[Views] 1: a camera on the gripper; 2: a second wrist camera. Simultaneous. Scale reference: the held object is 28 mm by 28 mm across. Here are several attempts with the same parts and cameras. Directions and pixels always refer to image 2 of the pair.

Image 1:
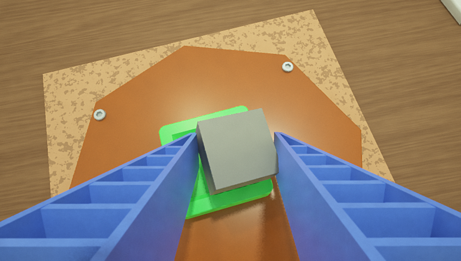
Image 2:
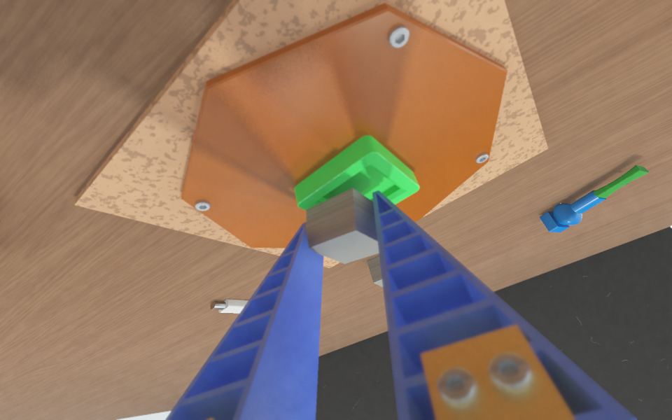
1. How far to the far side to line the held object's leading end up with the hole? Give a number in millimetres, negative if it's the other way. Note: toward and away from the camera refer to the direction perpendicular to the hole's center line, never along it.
-0.5
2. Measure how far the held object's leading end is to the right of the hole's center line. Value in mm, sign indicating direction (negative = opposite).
-8.5
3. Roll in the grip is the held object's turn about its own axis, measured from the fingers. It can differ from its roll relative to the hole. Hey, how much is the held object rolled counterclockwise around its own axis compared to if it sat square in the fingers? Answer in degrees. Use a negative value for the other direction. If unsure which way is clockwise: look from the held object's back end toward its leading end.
16.4
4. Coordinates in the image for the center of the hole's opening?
[361, 197]
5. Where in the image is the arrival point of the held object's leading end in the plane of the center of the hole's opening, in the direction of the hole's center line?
[345, 202]
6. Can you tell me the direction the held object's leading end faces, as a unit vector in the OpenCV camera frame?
[-0.04, -0.87, 0.49]

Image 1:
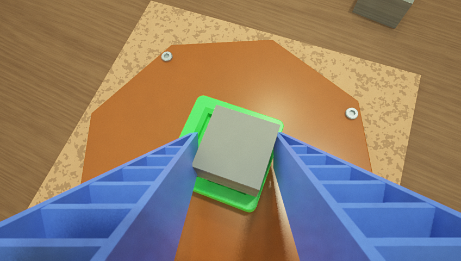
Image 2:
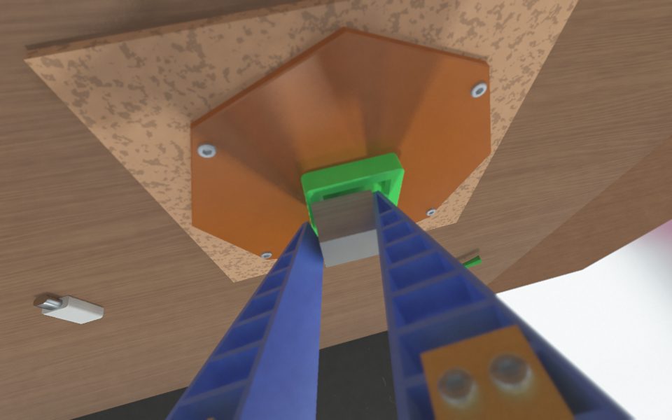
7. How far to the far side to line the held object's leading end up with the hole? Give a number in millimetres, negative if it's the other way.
4.2
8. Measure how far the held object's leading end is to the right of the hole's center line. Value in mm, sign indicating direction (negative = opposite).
-6.8
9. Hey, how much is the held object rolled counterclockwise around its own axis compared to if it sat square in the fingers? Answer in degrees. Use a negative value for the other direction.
-19.6
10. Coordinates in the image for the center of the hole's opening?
[355, 207]
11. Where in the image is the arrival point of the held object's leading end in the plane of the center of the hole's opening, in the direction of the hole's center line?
[341, 208]
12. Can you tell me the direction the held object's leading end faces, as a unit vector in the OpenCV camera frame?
[-0.23, -0.82, 0.52]

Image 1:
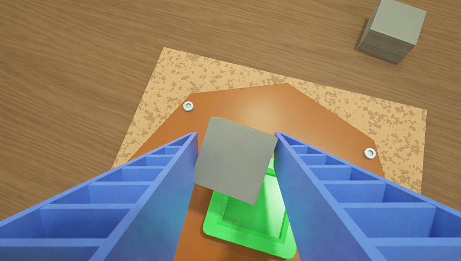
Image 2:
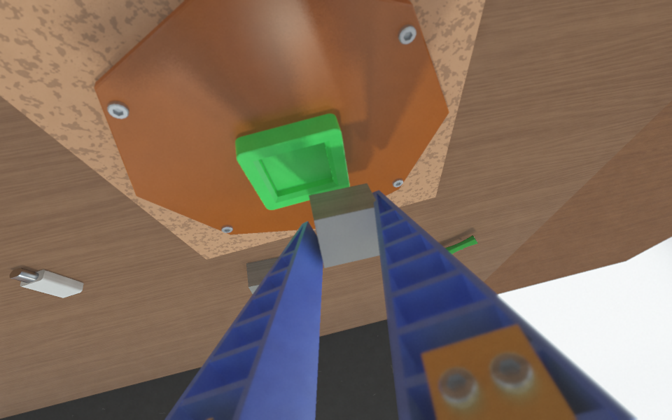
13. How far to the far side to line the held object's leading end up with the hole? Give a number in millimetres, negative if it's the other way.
-14.6
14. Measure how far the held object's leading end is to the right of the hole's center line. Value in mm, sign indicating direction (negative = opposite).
15.1
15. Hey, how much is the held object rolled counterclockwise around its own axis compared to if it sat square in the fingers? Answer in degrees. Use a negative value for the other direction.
-19.1
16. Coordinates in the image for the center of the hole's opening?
[299, 174]
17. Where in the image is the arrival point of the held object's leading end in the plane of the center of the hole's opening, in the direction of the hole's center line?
[333, 184]
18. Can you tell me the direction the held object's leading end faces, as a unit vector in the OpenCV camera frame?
[-0.18, -0.55, 0.81]

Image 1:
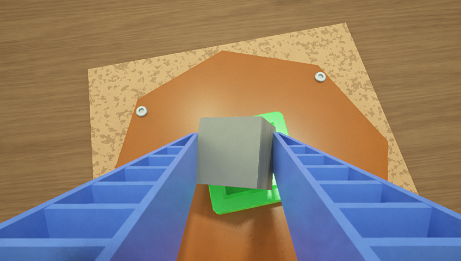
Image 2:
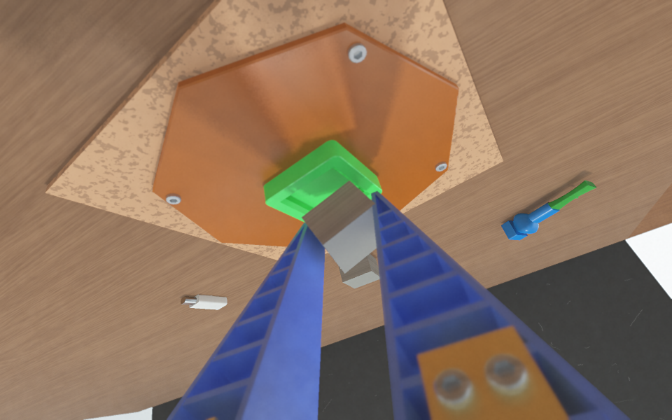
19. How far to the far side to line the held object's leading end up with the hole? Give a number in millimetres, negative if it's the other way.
3.4
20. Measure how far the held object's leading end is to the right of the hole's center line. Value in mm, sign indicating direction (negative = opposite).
2.2
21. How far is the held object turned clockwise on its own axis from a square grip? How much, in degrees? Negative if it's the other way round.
5.5
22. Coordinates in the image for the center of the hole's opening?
[326, 197]
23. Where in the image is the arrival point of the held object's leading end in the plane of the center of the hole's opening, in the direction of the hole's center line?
[329, 193]
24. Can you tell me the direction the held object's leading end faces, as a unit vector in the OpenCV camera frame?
[-0.52, -0.55, 0.65]
